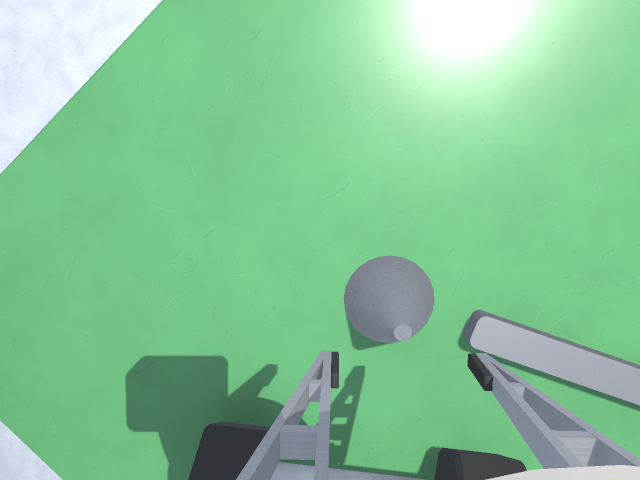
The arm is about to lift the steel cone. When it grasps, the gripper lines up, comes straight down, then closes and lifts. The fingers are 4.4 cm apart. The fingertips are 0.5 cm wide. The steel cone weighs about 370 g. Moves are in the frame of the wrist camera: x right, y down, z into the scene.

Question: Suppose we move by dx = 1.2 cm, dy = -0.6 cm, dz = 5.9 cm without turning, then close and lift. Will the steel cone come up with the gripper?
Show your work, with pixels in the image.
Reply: Open fingertips: (357, 311) and (448, 312)
Their height above the table: 4.4 cm
Way in: clear.
The fingers overlap it by 0.8 cm from their tips.
They only catch its edge, so the first finger pushes it aside.
Answer: No

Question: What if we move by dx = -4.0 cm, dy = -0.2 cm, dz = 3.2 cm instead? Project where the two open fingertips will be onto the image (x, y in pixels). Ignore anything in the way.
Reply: (240, 332) and (345, 333)

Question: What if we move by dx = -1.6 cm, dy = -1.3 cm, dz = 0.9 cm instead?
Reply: (295, 315) and (415, 316)

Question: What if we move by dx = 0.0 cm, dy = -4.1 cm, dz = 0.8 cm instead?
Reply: (337, 239) and (459, 239)

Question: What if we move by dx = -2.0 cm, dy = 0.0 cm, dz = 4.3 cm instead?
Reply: (288, 330) and (387, 331)

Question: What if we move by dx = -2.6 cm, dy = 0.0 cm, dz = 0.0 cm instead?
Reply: (263, 357) and (391, 359)

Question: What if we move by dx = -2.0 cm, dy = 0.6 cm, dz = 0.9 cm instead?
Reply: (282, 367) and (403, 369)

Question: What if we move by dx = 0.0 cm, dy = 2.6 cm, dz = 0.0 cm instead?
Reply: (338, 433) and (467, 436)
